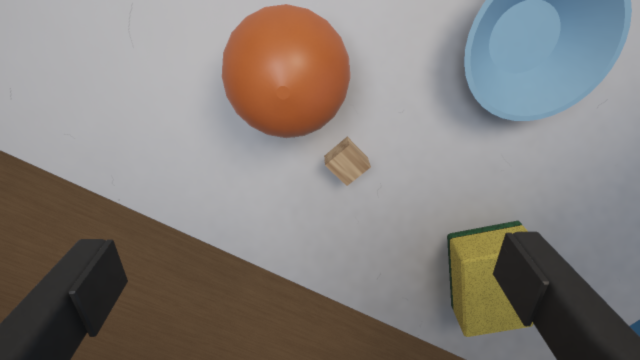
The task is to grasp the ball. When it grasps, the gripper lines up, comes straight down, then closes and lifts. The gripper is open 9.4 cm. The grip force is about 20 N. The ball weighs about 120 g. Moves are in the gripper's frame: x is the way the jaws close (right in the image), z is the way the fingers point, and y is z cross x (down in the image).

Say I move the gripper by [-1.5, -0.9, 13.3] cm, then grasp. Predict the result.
It's held firmly, and lifts cleanly.

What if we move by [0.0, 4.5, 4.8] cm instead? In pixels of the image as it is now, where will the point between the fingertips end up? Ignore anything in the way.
[312, 261]

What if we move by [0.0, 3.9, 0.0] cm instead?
[313, 354]

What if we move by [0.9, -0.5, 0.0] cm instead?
[347, 240]

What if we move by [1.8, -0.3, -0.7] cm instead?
[392, 264]
